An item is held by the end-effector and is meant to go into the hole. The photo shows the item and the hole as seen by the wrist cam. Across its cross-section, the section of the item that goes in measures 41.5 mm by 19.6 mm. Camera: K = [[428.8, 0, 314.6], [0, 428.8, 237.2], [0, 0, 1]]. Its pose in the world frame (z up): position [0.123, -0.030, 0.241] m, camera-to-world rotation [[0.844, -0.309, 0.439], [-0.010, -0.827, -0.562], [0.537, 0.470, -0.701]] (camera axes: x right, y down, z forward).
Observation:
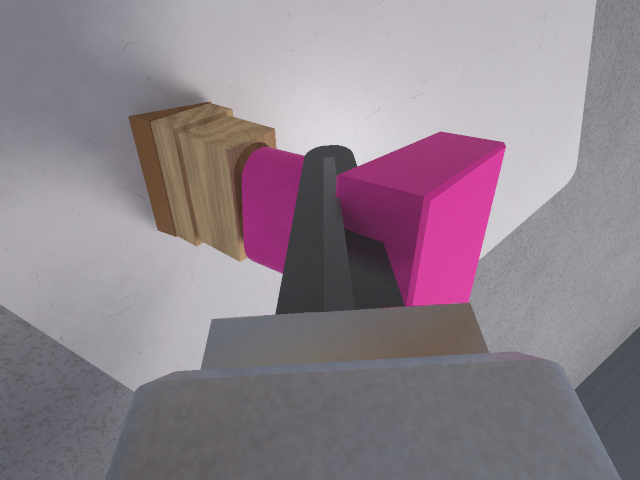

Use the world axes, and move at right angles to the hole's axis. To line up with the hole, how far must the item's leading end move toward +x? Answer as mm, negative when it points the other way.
6.2
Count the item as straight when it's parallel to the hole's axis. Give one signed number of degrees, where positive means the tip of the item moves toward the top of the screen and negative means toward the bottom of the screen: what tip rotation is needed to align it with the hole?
3
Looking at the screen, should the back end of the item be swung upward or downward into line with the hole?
downward
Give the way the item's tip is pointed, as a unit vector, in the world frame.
[-0.37, -0.04, -0.93]
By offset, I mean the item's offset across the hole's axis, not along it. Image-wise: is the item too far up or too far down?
Too far down
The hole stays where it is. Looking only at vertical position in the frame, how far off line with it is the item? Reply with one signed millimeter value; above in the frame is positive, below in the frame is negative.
-2.3 mm
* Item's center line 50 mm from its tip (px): [393, 250]
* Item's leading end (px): [262, 206]
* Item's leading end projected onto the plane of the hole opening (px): [244, 199]
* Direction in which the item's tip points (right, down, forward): [-0.81, -0.29, 0.51]
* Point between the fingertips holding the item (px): [332, 213]
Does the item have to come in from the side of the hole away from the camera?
No
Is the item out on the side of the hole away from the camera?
No
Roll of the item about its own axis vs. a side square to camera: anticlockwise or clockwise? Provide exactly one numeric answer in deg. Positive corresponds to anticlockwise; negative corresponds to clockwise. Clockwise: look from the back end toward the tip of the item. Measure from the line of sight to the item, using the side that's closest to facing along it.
29
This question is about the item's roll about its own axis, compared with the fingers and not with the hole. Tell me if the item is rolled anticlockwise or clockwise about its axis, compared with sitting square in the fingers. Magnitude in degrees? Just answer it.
Clockwise, 15°
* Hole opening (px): [257, 197]
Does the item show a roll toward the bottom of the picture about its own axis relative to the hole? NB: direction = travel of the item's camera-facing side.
No
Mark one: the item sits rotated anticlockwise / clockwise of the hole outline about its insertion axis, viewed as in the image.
clockwise
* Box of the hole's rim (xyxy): [233, 142, 278, 247]
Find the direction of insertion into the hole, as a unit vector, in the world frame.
[-0.33, 0.00, -0.94]
